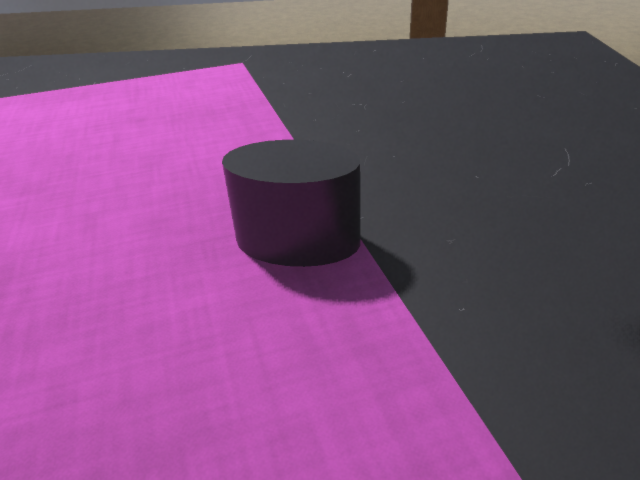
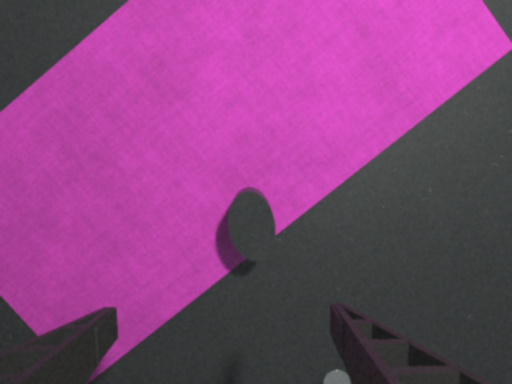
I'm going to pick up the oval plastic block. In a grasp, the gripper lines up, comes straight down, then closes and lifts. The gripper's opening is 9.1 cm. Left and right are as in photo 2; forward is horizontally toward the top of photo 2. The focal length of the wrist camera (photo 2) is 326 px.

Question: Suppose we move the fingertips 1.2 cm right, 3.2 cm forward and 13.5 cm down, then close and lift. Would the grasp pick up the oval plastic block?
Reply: Yes.
